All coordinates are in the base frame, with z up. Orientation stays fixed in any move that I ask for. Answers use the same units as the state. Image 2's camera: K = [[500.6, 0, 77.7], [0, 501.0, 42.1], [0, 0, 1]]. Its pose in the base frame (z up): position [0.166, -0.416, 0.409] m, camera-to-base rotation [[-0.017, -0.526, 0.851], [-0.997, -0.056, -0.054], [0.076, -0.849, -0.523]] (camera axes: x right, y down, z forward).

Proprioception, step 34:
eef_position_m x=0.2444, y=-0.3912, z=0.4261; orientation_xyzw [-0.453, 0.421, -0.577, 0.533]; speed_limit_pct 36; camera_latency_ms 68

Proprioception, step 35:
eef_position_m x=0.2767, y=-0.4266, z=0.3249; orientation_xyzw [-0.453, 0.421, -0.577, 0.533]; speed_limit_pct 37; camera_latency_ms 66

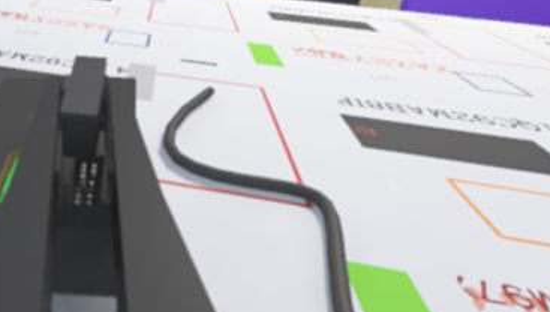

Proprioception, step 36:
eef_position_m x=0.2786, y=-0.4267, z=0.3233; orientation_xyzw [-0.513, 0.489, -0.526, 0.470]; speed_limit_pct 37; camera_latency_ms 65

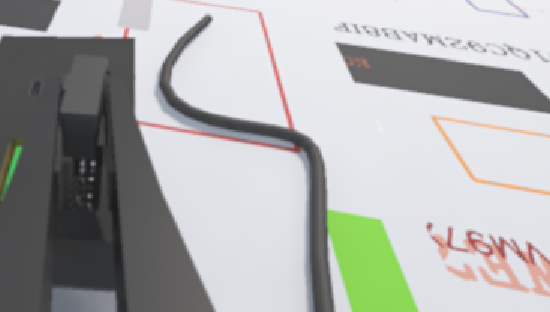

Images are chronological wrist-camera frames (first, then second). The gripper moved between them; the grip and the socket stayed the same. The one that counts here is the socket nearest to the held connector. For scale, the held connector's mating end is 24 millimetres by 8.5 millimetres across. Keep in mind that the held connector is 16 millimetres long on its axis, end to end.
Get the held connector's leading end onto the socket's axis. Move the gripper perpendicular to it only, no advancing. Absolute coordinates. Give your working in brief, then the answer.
Now at x=0.2786, y=-0.4267, z=0.3233
Move by x=-0.0060, y=0.0003, z=0.0000
x: 0.2786 - 0.0060 = 0.2726
y: -0.4267 + 0.0003 = -0.4264
z: 0.3233 + 0.0000 = 0.3233
Answer: x=0.2726, y=-0.4264, z=0.3233

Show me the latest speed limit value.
37%

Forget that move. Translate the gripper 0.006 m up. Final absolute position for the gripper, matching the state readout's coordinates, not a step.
x=0.2786, y=-0.4267, z=0.3293

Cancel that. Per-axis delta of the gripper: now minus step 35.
x=0.0019, y=-0.0001, z=-0.0016

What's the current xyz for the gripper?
x=0.2786, y=-0.4267, z=0.3233
